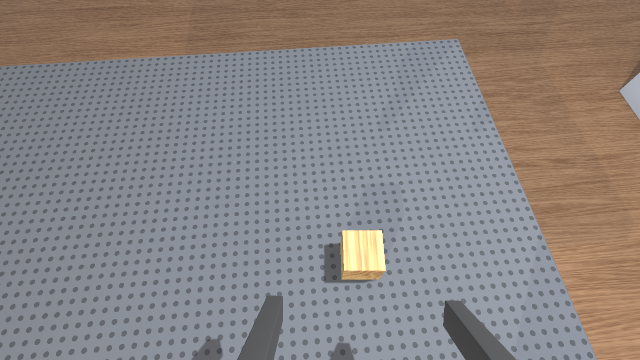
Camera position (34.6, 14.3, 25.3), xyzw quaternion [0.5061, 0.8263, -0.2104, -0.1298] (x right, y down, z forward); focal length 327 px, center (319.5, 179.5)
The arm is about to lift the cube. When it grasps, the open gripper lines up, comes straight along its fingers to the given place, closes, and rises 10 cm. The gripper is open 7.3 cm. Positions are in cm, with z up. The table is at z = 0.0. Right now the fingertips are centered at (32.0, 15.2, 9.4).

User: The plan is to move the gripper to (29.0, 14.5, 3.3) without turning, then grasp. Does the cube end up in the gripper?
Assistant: No

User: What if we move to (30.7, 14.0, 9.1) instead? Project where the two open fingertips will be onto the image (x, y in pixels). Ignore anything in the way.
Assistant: (275, 273) and (425, 277)

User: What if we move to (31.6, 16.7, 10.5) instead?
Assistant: (317, 313) and (490, 318)

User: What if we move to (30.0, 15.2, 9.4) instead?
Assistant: (305, 269) and (457, 273)

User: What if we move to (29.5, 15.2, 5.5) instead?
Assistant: (310, 277) and (433, 280)

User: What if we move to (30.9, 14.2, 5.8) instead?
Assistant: (283, 291) and (410, 294)

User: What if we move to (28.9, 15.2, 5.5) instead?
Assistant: (315, 268) and (437, 271)

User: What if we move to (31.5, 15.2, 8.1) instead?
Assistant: (290, 303) and (437, 307)

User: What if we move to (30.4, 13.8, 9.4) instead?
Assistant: (274, 264) and (425, 268)
